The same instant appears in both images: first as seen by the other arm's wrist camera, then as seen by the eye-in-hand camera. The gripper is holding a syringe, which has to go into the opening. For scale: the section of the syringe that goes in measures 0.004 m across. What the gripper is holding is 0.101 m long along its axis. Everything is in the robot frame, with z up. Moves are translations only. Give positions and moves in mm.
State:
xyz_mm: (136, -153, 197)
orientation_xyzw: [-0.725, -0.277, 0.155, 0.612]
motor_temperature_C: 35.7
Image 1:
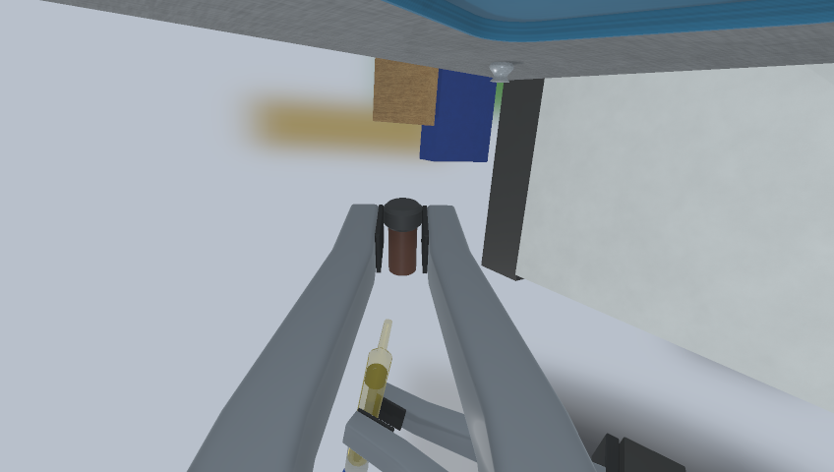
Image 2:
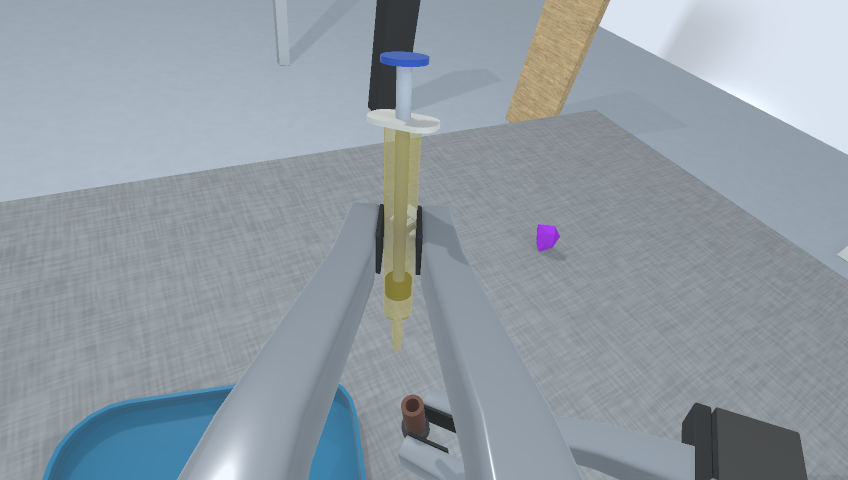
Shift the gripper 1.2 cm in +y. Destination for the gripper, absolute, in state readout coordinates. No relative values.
(136, -141, 197)
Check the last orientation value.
[-0.725, -0.277, 0.155, 0.612]
